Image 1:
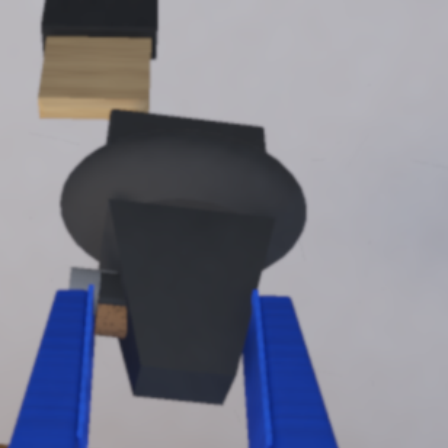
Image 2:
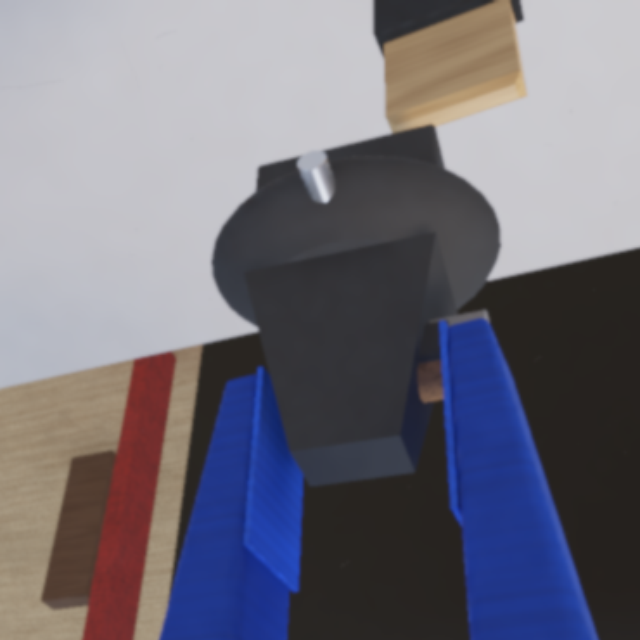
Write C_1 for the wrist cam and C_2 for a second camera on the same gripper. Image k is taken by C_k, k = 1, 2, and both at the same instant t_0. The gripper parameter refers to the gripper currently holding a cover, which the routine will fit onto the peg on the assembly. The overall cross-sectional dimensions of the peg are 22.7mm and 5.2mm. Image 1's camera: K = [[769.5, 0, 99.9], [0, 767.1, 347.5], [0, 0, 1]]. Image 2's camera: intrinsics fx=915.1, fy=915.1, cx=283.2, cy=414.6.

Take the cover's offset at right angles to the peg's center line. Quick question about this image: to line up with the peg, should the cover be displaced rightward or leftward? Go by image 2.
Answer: It should be displaced rightward.
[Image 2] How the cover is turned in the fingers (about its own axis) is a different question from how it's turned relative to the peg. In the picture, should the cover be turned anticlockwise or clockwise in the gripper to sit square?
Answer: anticlockwise
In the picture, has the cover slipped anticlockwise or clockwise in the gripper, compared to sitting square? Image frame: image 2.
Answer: clockwise
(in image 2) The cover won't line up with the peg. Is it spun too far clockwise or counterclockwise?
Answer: It's spun 6.5° too far clockwise.
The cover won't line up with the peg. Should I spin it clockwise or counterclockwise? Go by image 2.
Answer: Spin it 6.5° counterclockwise.
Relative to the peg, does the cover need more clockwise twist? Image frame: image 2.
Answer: No.
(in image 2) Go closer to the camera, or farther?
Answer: Closer.
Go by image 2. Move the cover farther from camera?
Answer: No
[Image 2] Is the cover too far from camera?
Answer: Yes
